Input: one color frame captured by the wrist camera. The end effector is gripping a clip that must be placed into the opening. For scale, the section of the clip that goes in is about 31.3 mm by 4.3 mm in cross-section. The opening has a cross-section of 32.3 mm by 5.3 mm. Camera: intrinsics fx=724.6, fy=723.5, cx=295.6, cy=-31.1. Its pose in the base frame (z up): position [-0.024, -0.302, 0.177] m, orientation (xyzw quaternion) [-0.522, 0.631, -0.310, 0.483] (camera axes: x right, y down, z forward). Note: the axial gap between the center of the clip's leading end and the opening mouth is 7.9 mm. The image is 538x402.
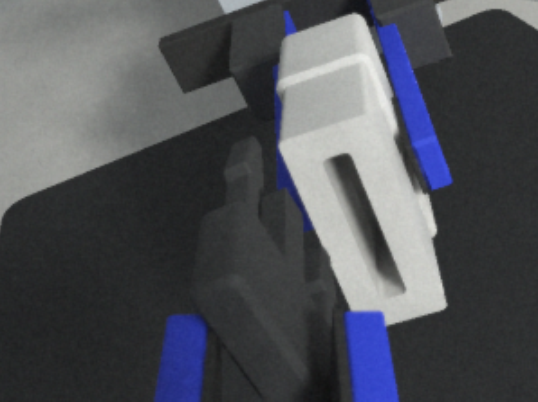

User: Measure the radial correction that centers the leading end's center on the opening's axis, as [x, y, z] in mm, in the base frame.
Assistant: [-0.8, -11.0, -14.4]
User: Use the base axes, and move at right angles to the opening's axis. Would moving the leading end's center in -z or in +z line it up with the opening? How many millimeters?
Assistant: -z, 14 mm
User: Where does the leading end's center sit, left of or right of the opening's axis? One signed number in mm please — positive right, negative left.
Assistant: -14
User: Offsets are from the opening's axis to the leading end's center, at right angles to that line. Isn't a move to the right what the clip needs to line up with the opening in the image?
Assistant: Yes
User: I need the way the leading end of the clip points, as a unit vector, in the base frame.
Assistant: [1.00, 0.02, 0.00]
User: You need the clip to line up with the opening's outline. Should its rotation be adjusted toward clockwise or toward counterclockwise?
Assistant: It should be adjusted toward clockwise.
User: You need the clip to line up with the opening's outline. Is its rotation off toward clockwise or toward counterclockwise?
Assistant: It's off toward counterclockwise.
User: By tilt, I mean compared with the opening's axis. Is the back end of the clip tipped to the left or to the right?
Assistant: right
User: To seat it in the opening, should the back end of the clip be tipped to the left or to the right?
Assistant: left
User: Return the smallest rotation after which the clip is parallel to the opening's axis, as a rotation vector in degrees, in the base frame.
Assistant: [0, 3, -1]
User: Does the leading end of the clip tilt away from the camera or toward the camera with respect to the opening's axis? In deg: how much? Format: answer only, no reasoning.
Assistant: toward, 2 degrees
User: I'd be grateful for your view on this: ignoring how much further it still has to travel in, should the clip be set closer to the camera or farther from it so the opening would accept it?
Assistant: farther
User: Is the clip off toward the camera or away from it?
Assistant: toward
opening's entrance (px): (365, 228)
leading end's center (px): (282, 204)
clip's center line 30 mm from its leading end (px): (281, 356)
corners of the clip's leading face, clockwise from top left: (230, 145), (253, 135), (331, 258), (309, 267)
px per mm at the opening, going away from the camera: 4.6
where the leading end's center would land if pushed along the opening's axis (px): (284, 176)
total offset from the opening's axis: 18 mm
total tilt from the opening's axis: 3 degrees
